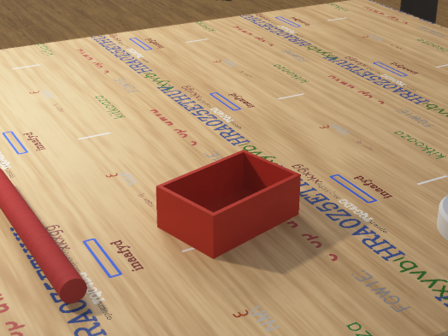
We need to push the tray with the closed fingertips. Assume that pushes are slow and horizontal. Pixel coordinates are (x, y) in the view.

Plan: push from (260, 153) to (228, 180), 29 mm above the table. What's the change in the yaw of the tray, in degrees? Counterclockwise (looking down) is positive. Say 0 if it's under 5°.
16
